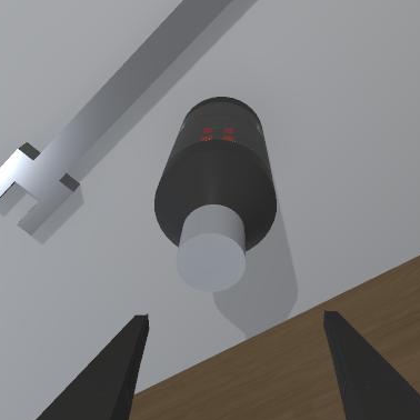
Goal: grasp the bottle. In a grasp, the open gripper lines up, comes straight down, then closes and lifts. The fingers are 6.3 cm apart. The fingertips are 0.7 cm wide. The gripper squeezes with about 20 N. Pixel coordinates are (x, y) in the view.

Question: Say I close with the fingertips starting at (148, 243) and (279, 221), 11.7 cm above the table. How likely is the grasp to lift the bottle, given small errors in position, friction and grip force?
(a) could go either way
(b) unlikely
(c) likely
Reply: c
